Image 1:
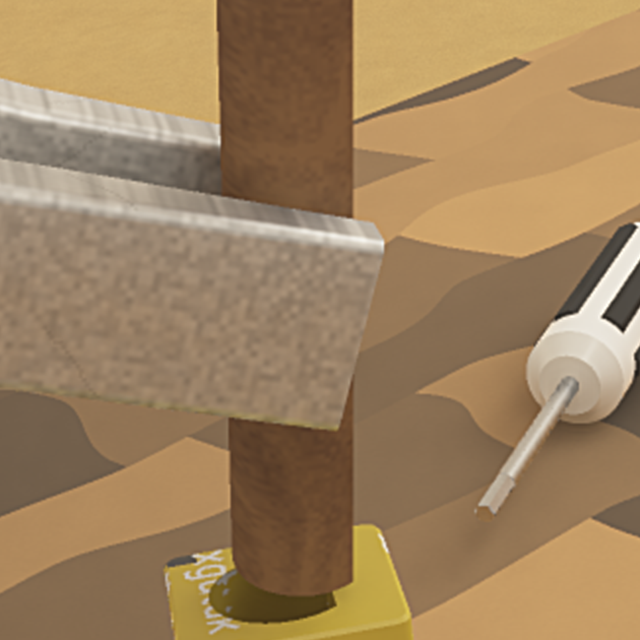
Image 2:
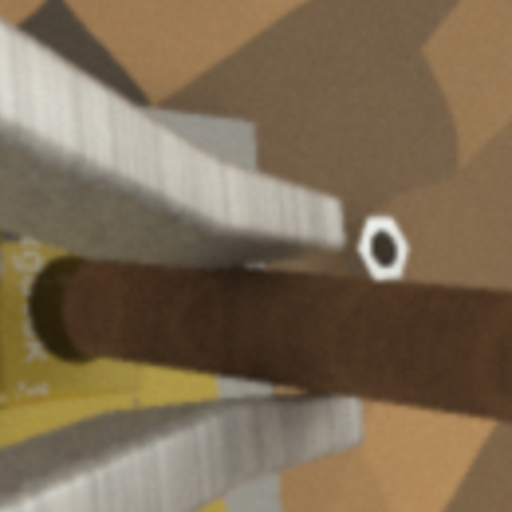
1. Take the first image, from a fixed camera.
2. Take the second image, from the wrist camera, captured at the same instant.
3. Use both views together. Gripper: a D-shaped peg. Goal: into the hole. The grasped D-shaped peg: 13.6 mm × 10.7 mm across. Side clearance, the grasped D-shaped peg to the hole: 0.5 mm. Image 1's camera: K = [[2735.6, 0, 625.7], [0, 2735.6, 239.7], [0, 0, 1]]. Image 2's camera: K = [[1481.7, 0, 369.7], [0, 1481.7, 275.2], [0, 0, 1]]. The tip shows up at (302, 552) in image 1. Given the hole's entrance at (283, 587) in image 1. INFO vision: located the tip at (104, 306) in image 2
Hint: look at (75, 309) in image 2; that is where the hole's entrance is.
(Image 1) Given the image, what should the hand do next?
Tilt the D-shaped peg's tail end 5.4° left and 11.4° away from the camera, pivoting on its tip. Roll it 2.2° clockwise, as seen from its tail end. Shift the D-shaped peg 2.3 mm left. Then guide it straight in.
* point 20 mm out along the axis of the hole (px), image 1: (258, 399)
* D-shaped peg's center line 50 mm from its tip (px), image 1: (297, 96)
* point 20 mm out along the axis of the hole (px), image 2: (166, 288)
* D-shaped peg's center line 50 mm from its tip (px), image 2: (394, 341)
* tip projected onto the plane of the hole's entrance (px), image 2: (90, 309)
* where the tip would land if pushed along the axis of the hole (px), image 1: (306, 582)

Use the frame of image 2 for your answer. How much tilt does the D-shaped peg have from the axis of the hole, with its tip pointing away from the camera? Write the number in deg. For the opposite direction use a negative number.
-2.4

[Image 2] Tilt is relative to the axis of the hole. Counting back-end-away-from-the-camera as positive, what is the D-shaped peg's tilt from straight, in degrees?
2.4 degrees
